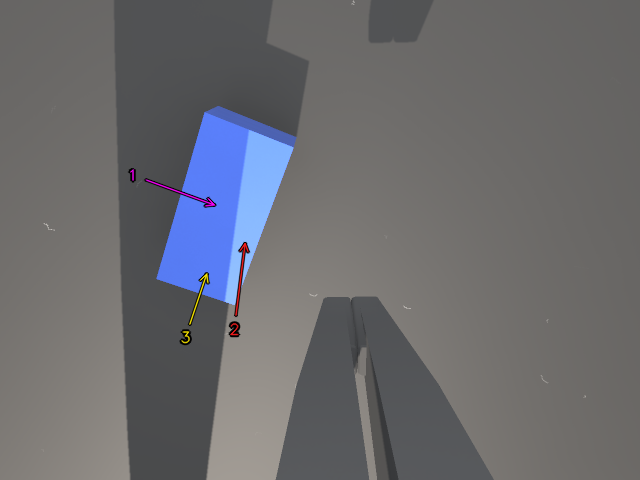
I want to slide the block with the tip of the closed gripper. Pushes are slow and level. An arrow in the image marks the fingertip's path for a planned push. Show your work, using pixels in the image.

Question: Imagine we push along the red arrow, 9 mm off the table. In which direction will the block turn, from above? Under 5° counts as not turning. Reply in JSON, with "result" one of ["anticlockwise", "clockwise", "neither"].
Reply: Center of mass: (226, 207)
Path: (235, 315) to (245, 243)
Looking along the push, its line passes 10 mm right of the center of mass.
Pushing on the right turns it counterclockwise.
Answer: {"result": "anticlockwise"}
